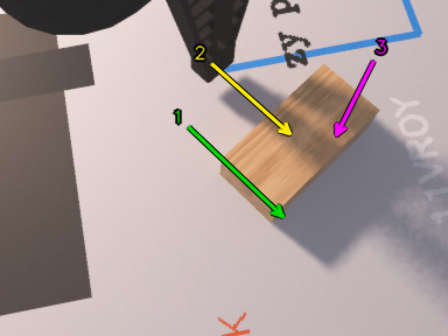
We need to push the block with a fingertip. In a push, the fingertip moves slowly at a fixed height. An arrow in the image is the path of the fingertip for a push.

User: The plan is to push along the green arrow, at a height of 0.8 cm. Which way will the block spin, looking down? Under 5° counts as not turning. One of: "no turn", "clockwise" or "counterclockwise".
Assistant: counterclockwise
